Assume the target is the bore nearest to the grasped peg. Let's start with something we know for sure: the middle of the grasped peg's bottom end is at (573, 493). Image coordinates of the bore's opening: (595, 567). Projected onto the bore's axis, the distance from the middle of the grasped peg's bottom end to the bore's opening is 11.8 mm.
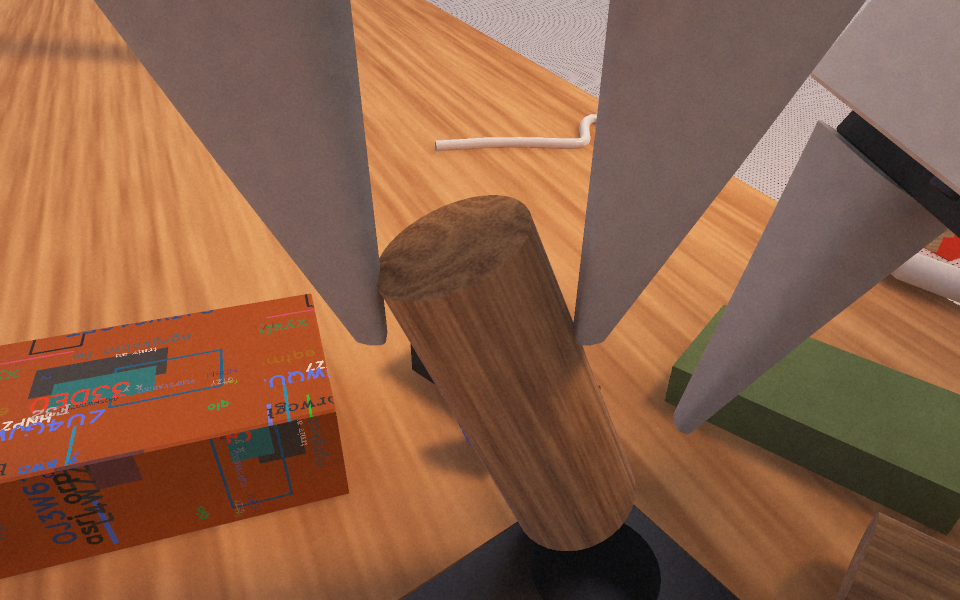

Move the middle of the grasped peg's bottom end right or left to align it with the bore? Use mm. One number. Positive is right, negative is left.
6.7
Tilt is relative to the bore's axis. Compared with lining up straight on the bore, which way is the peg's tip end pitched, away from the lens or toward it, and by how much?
Away from the lens, 8°
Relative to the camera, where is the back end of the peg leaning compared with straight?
Toward the camera
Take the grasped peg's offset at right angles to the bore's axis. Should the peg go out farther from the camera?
No
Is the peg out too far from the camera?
Yes
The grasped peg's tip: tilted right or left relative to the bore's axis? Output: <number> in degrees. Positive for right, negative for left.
20
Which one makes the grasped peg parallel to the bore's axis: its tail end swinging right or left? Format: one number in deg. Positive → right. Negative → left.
20
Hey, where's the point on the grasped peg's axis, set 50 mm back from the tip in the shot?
(488, 321)
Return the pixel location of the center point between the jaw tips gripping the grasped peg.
(479, 336)
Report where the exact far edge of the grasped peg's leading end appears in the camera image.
(580, 443)
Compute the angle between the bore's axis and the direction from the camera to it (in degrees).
34°
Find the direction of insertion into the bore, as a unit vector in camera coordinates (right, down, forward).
[-0.01, 0.81, 0.58]
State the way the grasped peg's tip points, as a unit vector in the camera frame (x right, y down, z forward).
[0.36, 0.74, 0.57]
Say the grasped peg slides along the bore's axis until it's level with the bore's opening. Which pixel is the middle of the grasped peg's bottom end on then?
(568, 528)
